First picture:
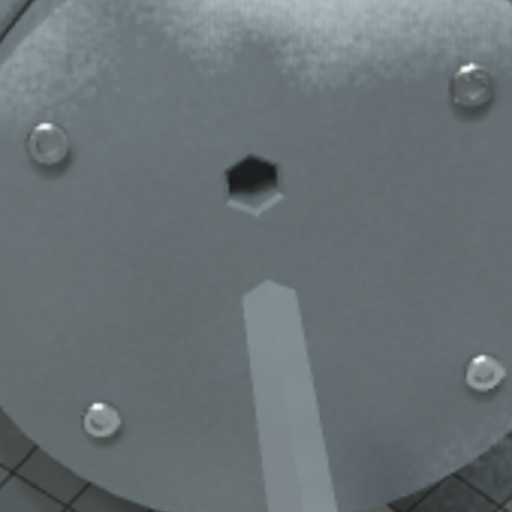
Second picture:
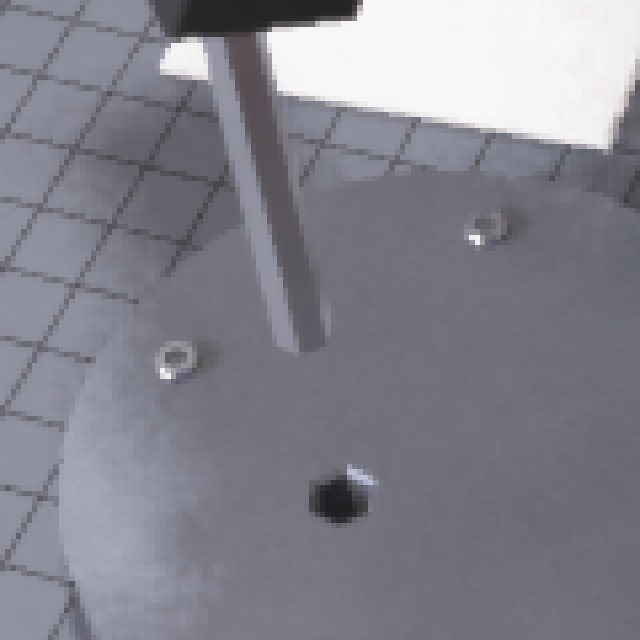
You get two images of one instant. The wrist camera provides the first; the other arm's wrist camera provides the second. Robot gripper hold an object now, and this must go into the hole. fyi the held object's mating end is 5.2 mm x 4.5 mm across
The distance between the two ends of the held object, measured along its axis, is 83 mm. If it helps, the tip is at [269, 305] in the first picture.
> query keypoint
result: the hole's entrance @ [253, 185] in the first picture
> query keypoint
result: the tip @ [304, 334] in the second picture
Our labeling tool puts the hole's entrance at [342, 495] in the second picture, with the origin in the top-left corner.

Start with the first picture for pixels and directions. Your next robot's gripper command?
It's lined up and straight, so slide it straight in.
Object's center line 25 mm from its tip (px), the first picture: [297, 480]
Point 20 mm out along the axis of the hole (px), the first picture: [268, 280]
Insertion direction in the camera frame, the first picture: [0.00, -0.49, 0.87]
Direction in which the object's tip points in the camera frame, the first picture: [0.00, -0.49, 0.87]
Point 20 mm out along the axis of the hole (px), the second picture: [310, 363]
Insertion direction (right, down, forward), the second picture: [0.06, 0.63, 0.78]
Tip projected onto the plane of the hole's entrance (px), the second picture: [343, 497]
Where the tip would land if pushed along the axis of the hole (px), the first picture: [251, 185]
